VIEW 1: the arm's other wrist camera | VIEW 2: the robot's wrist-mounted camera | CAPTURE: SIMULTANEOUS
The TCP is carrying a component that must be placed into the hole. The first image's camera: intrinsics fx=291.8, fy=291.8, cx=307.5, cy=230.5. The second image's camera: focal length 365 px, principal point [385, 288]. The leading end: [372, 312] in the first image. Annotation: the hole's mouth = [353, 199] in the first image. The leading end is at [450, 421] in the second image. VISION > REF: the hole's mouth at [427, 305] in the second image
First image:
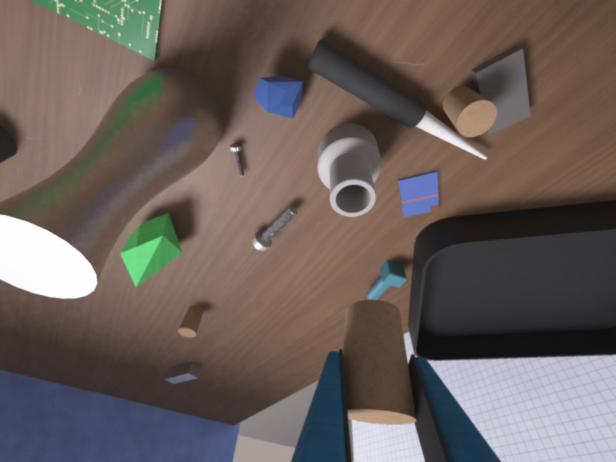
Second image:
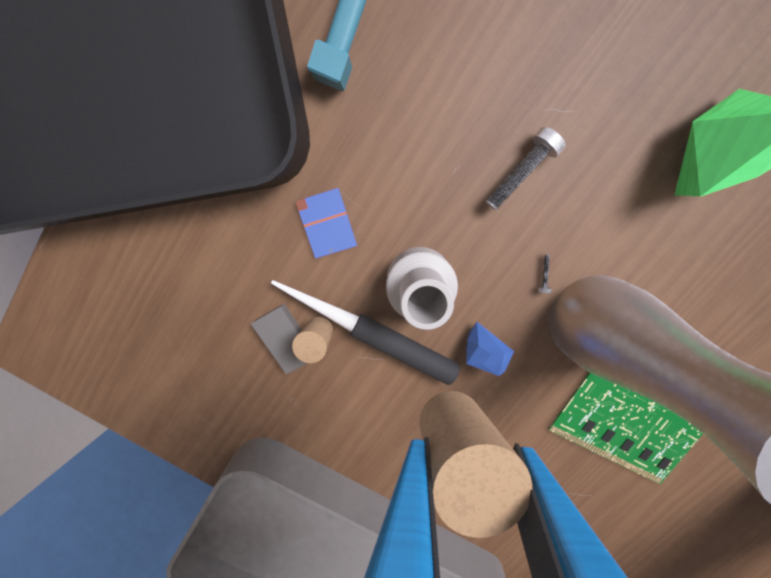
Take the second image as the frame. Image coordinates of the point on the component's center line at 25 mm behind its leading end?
[480, 486]
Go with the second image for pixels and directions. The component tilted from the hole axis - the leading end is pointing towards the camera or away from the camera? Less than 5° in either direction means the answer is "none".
away
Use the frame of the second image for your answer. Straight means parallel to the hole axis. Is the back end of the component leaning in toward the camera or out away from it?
toward
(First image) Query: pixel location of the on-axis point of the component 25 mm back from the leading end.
[376, 410]
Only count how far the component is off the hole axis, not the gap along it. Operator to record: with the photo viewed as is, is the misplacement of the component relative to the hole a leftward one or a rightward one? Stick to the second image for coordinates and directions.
Leftward
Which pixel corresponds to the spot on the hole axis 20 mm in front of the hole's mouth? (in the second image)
[432, 320]
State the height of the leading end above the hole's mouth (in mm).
70 mm
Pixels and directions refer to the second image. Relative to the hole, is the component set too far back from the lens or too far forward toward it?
Too far back from the lens, 9 mm.
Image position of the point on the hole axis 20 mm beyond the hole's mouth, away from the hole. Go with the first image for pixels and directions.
[356, 225]
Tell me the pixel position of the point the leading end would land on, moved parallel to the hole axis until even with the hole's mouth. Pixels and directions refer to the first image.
[355, 183]
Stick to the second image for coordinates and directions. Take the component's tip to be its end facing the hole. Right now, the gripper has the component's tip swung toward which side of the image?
Left
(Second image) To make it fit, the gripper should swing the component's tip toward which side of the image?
Right
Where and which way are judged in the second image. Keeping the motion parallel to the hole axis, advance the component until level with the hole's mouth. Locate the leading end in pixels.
[426, 325]
